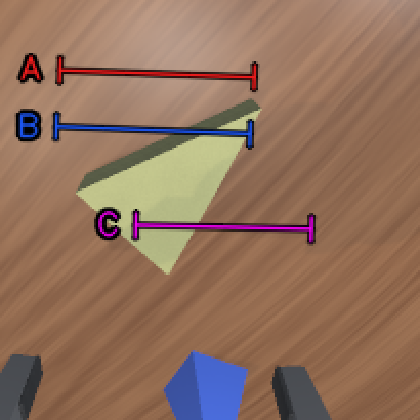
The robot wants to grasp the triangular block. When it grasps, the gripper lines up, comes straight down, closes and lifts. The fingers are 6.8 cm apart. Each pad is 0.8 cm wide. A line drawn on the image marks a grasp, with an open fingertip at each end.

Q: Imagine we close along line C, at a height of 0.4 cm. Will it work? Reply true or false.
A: false
